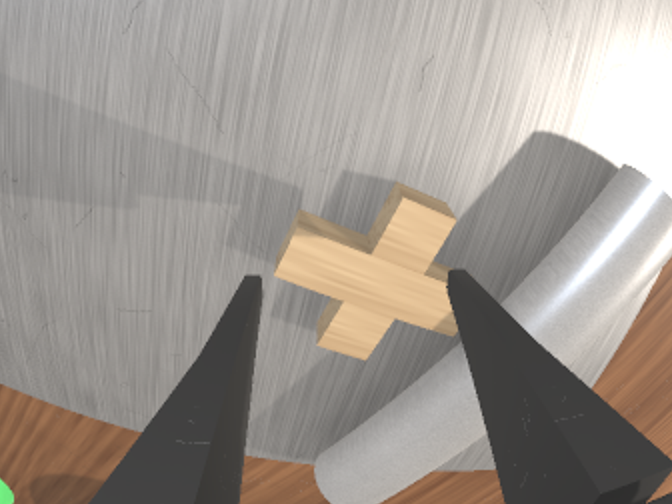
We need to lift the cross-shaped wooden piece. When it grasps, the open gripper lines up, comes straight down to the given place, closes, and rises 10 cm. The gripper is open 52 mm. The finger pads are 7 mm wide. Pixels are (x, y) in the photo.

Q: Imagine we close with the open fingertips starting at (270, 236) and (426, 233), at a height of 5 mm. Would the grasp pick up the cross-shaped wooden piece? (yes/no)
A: no
